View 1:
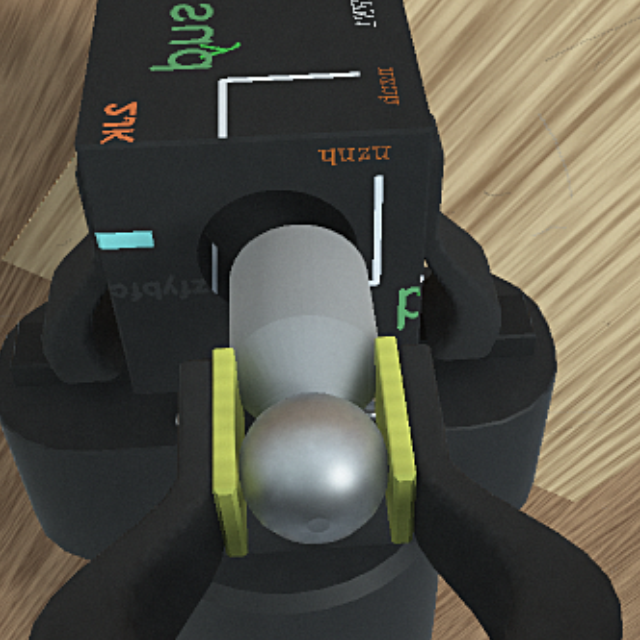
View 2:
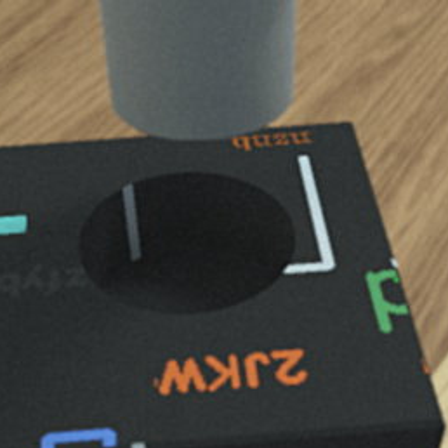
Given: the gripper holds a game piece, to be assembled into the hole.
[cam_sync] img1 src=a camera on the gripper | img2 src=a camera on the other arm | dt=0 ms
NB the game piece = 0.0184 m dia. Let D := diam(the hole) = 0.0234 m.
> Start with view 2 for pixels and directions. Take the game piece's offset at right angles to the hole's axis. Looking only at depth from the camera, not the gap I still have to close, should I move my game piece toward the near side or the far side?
Toward the near side.

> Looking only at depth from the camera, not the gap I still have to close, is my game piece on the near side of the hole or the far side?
It's on the far side.

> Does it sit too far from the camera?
Yes.

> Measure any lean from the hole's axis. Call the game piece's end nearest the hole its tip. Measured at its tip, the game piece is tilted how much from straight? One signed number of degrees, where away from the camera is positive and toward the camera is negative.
-4.9°

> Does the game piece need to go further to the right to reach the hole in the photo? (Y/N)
N
